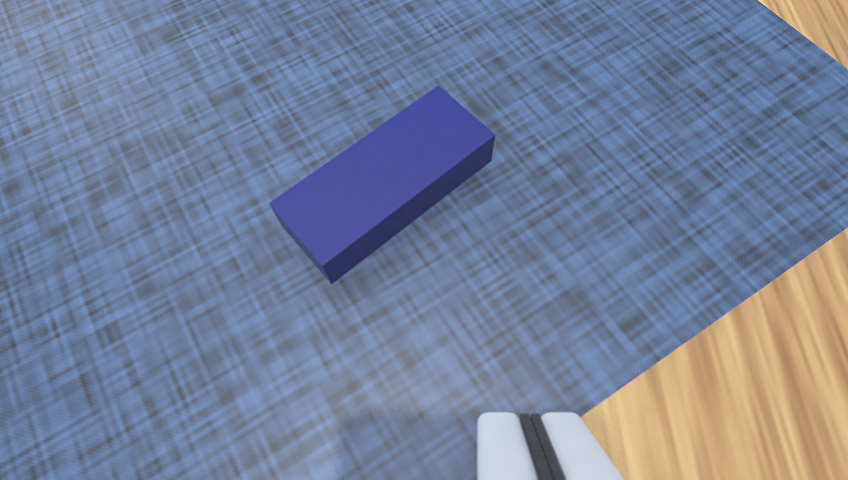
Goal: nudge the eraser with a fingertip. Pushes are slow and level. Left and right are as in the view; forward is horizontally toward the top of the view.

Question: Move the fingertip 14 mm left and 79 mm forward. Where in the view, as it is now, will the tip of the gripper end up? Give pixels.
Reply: (454, 138)

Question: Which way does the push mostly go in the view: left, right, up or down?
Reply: up

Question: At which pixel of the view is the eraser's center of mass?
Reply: (387, 180)

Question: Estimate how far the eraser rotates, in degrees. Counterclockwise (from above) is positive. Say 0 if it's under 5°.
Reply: 32

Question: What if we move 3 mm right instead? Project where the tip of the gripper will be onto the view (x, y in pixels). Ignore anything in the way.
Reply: (540, 443)
